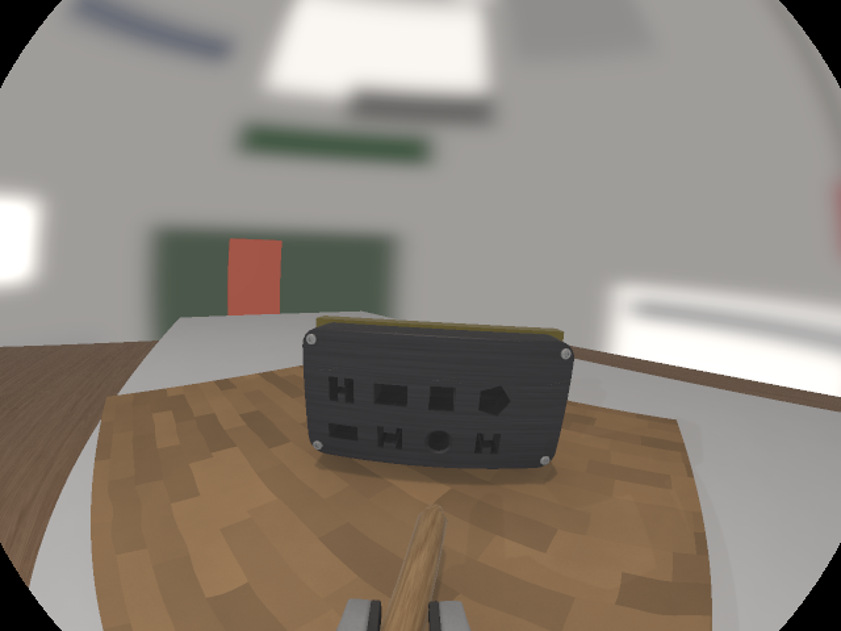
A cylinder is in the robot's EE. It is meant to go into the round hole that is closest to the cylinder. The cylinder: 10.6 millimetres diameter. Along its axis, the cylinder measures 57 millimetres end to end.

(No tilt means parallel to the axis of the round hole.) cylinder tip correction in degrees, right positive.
-7
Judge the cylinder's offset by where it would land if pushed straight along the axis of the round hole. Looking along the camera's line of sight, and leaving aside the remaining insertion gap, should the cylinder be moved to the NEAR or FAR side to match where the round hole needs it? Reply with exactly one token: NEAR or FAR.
NEAR
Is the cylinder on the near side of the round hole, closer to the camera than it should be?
No
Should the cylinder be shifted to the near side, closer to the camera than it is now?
Yes
